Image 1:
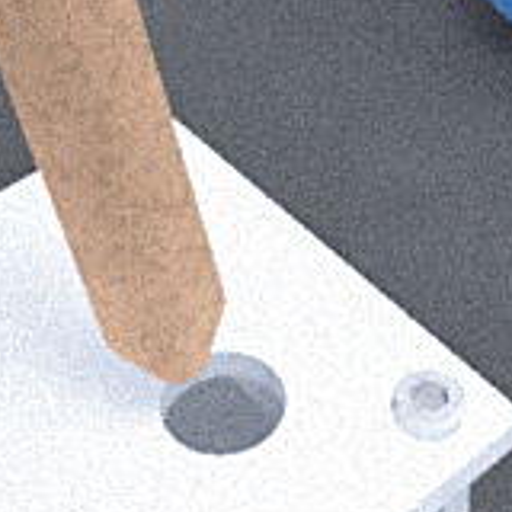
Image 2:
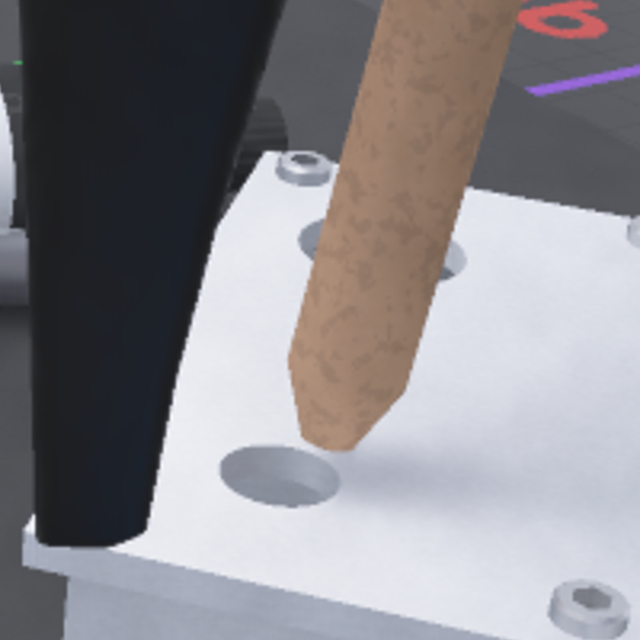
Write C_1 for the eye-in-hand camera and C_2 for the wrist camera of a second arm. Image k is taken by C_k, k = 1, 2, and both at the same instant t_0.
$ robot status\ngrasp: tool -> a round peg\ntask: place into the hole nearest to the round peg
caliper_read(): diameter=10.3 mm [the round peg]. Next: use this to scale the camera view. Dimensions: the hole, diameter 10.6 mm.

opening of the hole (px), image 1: (223, 401)
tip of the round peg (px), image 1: (180, 360)
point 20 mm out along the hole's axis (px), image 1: (212, 230)
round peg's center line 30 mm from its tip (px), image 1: (88, 92)
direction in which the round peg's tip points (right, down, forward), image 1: [0.16, 0.81, 0.56]
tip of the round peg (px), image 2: (327, 440)
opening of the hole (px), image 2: (279, 475)
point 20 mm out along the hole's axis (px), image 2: (311, 260)
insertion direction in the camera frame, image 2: [-0.08, 0.83, 0.56]
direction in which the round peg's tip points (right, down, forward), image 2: [-0.21, 0.86, 0.46]
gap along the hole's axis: 3.4 mm
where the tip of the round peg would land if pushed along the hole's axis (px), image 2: (321, 474)
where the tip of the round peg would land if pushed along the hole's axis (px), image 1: (183, 387)
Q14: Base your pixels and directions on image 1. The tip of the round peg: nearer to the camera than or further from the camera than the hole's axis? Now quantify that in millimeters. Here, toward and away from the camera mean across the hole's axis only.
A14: further, 1.9 mm
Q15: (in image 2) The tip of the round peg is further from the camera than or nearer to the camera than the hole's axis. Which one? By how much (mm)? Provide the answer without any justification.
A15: further, 1.2 mm
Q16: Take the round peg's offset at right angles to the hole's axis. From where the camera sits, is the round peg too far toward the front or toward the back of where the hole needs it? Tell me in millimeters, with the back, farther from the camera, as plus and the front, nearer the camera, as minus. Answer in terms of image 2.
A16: +1.2 mm
